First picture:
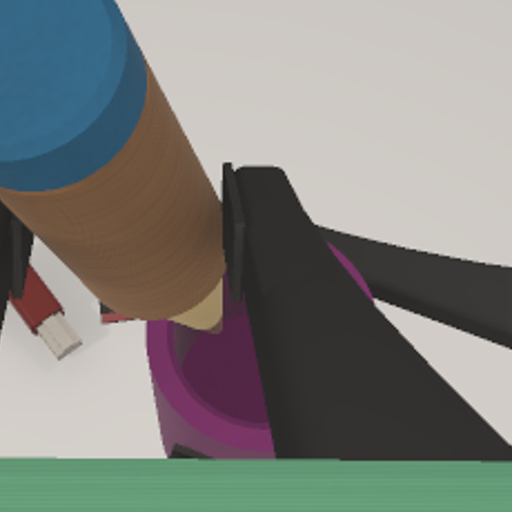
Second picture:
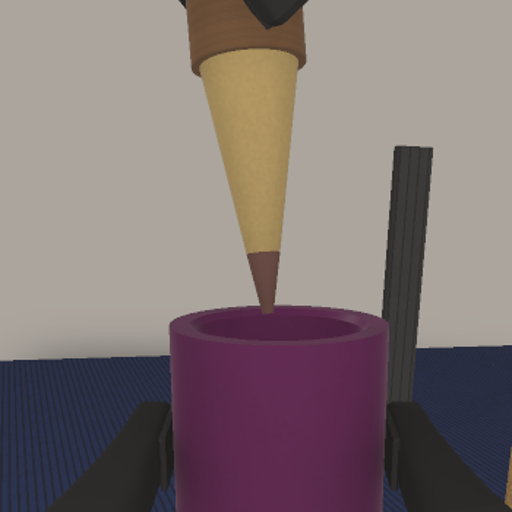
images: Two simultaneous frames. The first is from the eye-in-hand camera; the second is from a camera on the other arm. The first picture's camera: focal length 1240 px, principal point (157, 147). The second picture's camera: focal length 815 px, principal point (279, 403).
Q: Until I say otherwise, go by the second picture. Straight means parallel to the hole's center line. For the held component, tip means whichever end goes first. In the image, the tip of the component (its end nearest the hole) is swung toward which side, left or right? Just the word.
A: right

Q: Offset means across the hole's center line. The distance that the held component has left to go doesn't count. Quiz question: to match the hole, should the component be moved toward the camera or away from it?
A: Toward it

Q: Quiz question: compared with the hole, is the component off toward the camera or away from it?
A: Away from it

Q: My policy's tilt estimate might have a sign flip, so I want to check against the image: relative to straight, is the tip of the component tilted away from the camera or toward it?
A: The tip is tilted toward the camera.

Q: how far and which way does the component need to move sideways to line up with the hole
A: 1.8 mm right
